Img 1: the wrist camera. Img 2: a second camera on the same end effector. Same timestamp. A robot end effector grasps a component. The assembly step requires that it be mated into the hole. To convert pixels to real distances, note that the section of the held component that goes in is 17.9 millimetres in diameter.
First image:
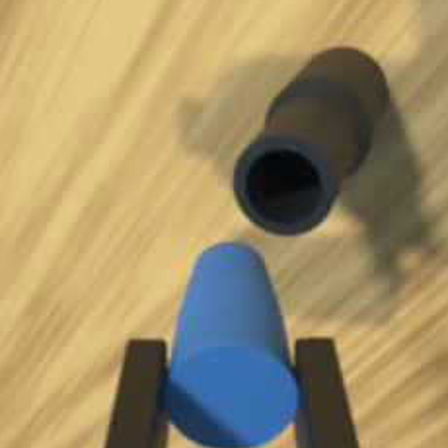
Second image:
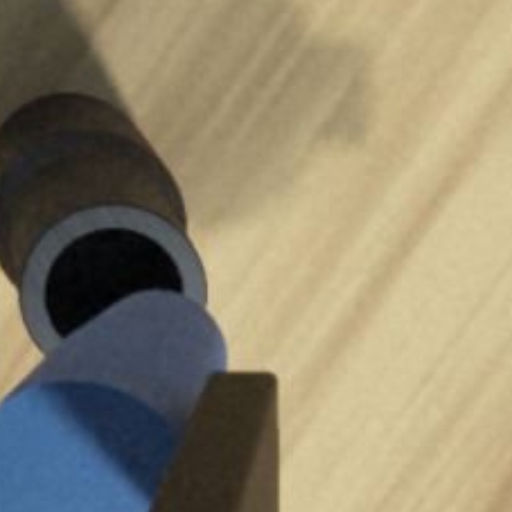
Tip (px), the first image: (230, 275)
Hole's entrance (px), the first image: (283, 187)
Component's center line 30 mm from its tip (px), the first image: (230, 369)
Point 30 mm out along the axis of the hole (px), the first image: (249, 241)
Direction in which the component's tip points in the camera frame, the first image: [-0.01, -0.54, 0.84]
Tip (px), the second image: (160, 355)
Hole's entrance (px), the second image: (115, 295)
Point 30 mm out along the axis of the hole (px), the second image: (139, 363)
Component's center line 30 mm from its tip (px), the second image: (101, 458)
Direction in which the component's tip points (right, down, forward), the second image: [0.01, -0.34, 0.94]
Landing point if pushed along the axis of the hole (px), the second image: (124, 269)
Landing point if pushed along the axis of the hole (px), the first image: (276, 201)
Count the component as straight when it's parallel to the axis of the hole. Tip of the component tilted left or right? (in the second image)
Right
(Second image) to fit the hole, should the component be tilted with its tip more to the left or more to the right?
left
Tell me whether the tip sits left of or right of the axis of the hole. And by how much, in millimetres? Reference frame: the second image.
Right, 2 mm
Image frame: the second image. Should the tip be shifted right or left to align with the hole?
Left
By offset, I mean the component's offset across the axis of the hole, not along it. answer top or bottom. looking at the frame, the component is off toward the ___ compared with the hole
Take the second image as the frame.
top
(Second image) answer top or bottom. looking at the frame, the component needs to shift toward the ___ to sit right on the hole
bottom
